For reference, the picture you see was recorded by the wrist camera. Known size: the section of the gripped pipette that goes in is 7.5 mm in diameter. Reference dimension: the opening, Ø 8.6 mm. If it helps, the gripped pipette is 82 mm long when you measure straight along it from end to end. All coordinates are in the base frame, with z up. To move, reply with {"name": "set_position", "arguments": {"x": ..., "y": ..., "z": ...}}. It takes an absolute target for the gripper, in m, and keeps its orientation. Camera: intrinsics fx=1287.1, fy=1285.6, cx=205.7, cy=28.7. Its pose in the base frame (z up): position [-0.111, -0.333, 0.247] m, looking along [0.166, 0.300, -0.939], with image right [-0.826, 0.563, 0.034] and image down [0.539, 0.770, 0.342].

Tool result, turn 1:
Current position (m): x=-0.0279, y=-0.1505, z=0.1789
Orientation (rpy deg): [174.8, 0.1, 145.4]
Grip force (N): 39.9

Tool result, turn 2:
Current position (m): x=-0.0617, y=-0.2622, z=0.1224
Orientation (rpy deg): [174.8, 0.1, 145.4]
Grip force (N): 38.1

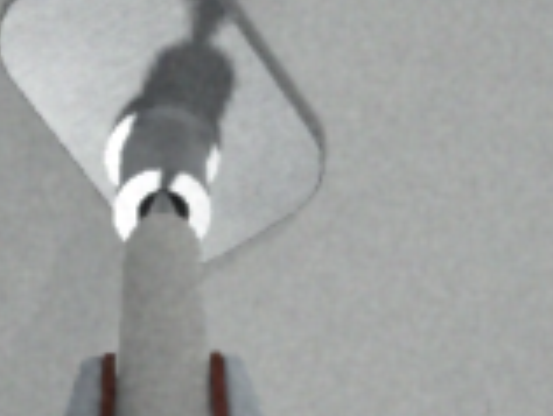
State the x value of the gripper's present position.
-0.0617 m

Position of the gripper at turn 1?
x=-0.0279, y=-0.1505, z=0.1789

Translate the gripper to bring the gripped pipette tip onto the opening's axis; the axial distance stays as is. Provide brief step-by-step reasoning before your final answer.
Now at x=-0.0617, y=-0.2622, z=0.1224
Move by x=0.0019, y=0.0029, z=0.0000
x: -0.0617 + 0.0019 = -0.0598
y: -0.2622 + 0.0029 = -0.2593
z: 0.1224 + 0.0000 = 0.1224
=> {"name": "set_position", "arguments": {"x": -0.0598, "y": -0.2593, "z": 0.1224}}

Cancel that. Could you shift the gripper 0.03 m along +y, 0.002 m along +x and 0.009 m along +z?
{"name": "set_position", "arguments": {"x": -0.0597, "y": -0.2322, "z": 0.1314}}
